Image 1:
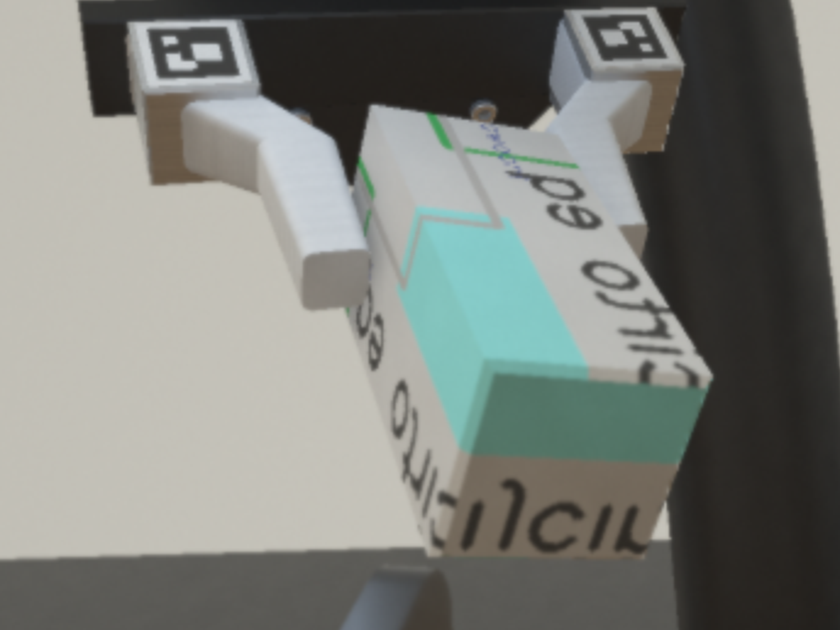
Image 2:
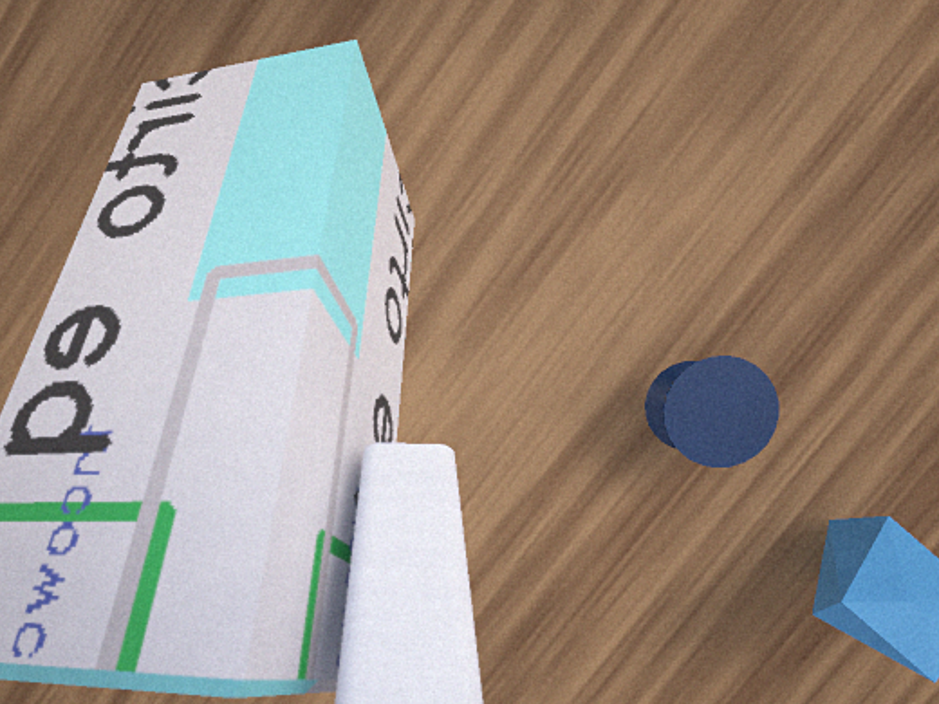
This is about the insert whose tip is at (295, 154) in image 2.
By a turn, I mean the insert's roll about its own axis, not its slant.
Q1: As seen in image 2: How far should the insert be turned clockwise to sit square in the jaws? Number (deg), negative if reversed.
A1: 12
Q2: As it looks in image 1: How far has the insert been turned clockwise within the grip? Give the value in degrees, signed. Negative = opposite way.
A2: 12
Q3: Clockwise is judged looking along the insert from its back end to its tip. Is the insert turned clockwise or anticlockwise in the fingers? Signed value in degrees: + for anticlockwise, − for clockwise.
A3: 12
